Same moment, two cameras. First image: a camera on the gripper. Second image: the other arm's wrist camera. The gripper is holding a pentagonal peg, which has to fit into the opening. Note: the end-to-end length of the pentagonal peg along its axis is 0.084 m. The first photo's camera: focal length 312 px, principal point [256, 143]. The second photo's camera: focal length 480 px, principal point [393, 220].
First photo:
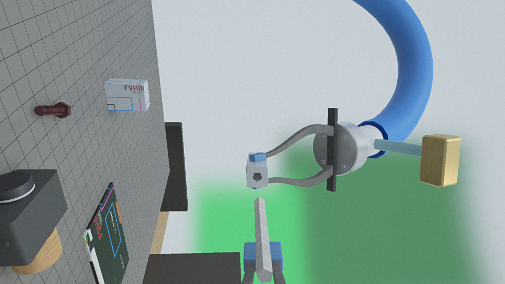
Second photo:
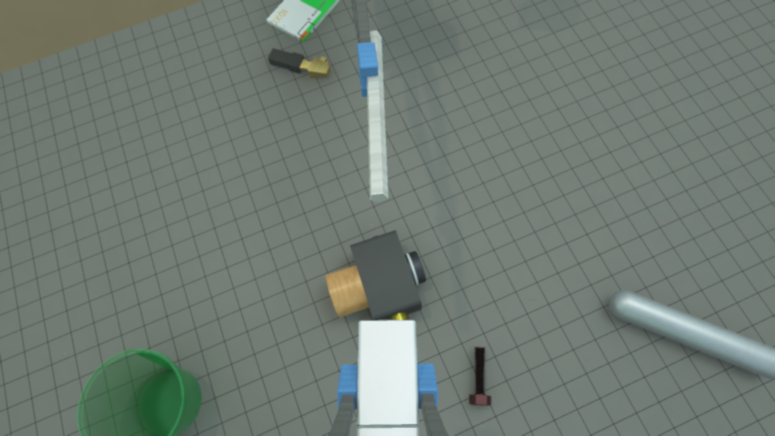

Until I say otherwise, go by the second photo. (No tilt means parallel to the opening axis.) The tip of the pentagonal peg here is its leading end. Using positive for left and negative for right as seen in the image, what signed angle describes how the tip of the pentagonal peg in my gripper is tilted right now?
-1.8°

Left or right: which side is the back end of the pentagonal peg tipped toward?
Left

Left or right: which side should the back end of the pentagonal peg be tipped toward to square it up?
Right

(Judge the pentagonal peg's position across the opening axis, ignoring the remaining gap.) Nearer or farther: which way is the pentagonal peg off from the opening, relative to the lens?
Nearer

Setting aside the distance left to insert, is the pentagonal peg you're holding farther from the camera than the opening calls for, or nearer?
Nearer

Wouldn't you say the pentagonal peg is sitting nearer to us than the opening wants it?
Yes

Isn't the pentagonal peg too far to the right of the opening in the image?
No

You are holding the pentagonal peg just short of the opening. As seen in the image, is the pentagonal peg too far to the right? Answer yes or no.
No
